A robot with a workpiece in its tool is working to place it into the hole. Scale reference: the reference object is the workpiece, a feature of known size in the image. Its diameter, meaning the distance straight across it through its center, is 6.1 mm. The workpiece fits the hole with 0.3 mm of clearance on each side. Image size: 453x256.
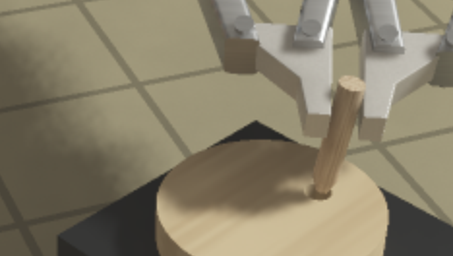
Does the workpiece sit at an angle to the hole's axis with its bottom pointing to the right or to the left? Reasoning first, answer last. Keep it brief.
Bottom at (321, 189)
20 mm back along its center line: (342, 118)
If it were straight, that would be at (330, 116)
The difference has a component of 12.2 px to the right
At about 4.5 px/mm, that's 12.2 / 4.5 = 2.7 mm
Its tail end leans asin(2.7 / 20) = 8° that way, so its bottom points to the left
Answer: Left
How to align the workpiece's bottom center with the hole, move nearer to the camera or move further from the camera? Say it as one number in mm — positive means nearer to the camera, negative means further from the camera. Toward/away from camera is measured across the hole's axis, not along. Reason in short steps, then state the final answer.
Bottom at (321, 189), hole at (318, 191)
Gap along the axis ≈ 1.9 mm
Pushed straight in, it lands at (320, 196)
Its miss has a component of 3.8 px nearer to the camera
Scale that way ≈ 2.53 px/mm
Offset = 3.8 / 2.53 = 1.5 mm
Answer: -1.5
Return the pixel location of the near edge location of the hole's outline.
(317, 200)
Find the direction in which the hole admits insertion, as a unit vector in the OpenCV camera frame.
[-0.05, 0.76, 0.65]
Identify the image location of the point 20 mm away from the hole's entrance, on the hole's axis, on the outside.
(326, 119)
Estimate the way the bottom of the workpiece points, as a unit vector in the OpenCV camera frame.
[-0.18, 0.74, 0.64]
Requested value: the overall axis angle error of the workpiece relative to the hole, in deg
8
